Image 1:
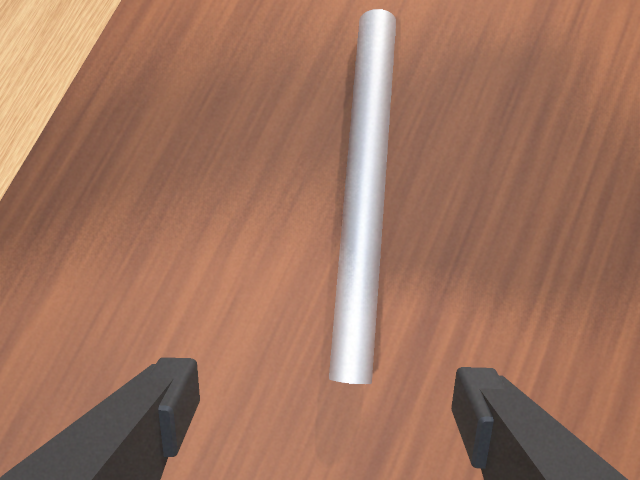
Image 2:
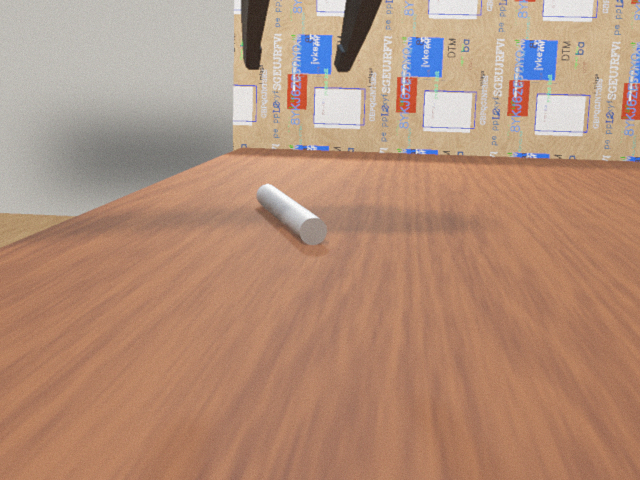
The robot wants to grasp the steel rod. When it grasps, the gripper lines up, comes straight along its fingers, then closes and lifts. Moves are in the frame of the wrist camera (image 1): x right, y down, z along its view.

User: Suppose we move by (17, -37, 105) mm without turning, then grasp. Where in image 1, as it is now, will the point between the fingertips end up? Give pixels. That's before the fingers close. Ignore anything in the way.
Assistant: (363, 216)

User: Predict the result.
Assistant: It's held firmly, and lifts cleanly.

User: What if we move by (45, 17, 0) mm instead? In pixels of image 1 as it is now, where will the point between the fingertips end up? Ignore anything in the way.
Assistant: (564, 474)

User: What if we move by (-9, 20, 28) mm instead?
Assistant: (287, 430)
